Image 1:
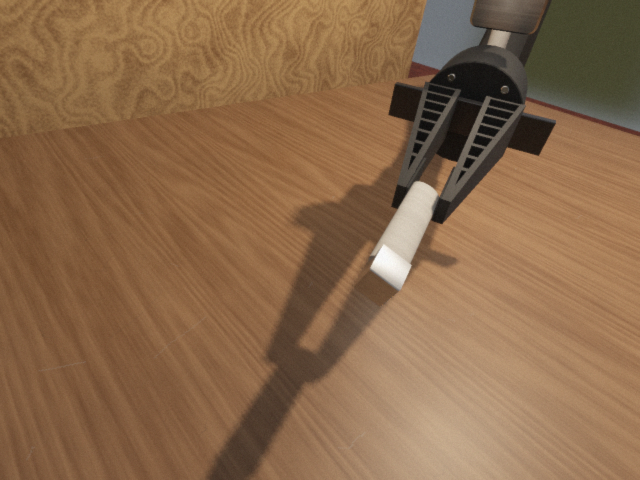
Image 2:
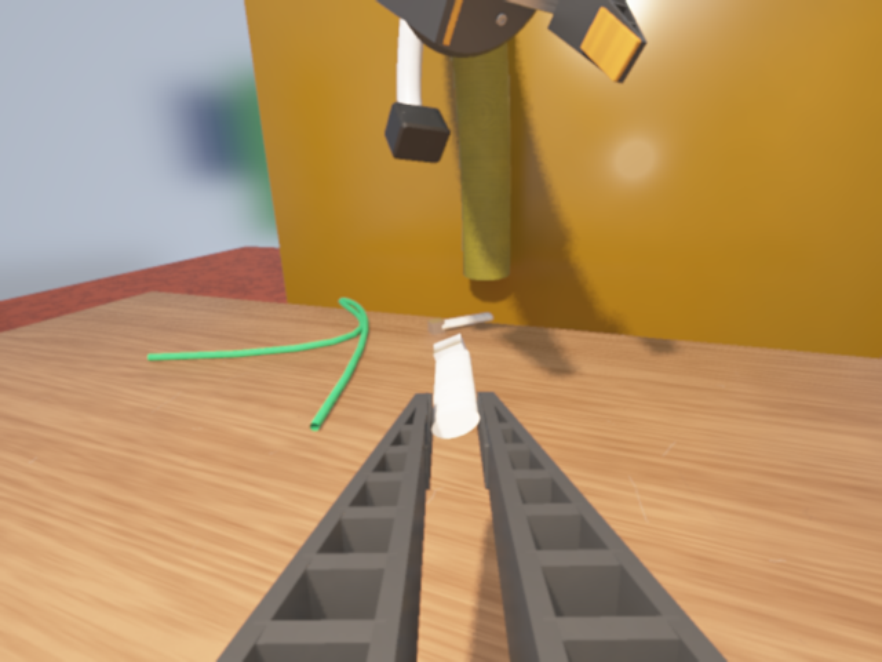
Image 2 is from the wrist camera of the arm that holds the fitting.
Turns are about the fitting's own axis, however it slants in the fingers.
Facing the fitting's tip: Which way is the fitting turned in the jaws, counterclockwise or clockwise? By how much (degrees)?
clockwise, 21°
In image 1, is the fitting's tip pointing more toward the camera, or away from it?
toward
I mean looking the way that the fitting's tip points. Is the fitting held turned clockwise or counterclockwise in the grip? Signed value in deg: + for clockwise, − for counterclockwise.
-21
